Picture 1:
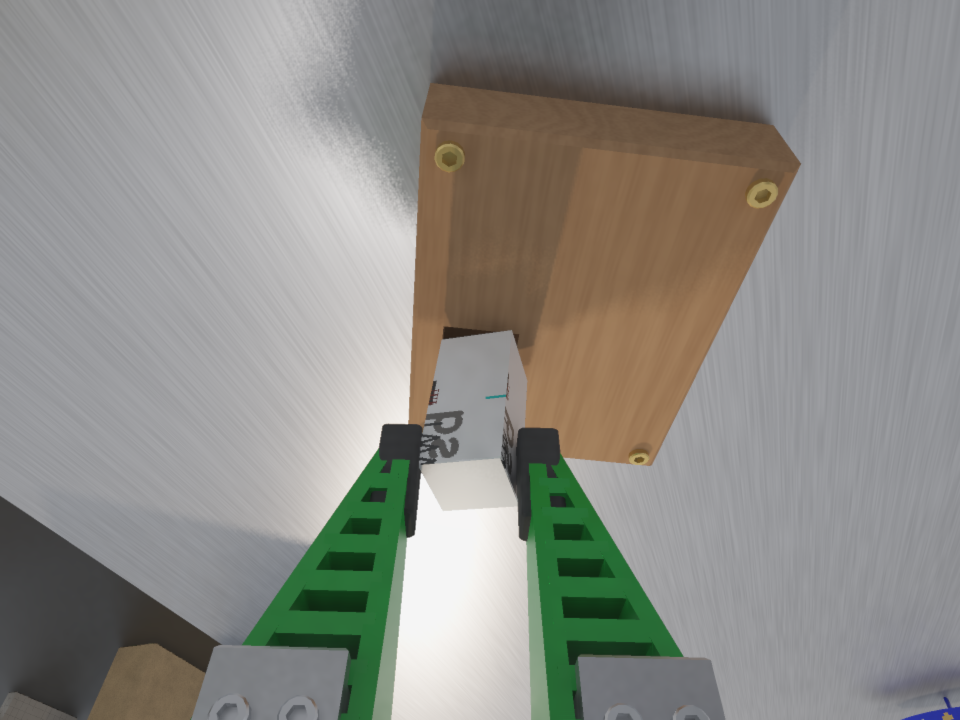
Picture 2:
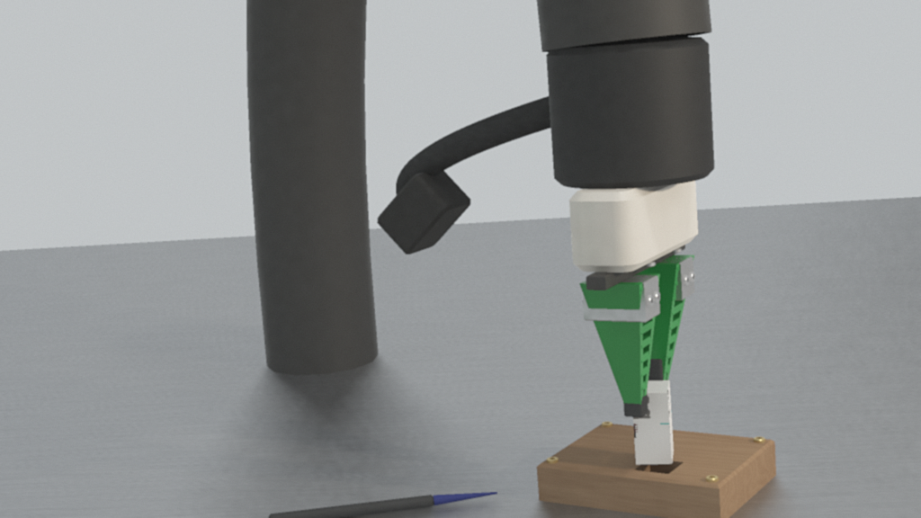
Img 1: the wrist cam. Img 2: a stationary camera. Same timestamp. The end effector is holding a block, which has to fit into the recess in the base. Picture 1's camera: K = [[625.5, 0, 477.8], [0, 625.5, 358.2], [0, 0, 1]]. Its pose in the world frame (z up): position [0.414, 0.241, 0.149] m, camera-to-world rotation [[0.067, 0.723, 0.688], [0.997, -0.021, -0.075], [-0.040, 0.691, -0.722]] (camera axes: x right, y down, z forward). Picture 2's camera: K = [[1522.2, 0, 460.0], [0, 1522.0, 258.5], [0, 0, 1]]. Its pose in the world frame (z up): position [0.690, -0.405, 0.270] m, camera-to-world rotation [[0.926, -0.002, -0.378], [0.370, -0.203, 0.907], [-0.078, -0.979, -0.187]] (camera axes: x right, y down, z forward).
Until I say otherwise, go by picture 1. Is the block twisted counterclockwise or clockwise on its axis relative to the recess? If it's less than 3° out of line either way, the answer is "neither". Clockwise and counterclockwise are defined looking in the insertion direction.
Counterclockwise

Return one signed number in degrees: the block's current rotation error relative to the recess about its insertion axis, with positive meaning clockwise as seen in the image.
-21

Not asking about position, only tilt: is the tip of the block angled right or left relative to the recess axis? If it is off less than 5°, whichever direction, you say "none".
none

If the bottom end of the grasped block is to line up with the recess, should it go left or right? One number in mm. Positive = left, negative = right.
1.9

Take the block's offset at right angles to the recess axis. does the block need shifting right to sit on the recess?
no

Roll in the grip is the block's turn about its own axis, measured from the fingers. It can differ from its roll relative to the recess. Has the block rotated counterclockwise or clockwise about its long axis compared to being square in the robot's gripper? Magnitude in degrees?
Counterclockwise, 17°

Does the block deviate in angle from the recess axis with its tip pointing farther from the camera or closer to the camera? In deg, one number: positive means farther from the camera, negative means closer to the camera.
-1

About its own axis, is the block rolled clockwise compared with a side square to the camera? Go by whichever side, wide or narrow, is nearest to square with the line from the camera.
No

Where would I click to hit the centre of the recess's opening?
[477, 357]

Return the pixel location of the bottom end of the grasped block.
[485, 360]

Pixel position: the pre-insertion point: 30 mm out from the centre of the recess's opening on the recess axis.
[471, 462]

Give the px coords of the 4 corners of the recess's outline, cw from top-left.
[443, 326], [519, 334], [508, 386], [438, 379]

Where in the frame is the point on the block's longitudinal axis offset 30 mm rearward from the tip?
[471, 469]

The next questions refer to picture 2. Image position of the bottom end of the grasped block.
[654, 457]

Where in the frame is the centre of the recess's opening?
[658, 466]

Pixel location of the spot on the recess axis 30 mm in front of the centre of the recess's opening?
[655, 401]

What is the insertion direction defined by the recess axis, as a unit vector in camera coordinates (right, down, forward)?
[0.08, 0.98, 0.19]

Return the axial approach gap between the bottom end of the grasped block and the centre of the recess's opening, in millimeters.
3.1 mm

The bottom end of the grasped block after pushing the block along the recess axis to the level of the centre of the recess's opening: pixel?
[655, 464]

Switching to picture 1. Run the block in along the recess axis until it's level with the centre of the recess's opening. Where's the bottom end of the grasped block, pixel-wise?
[485, 350]
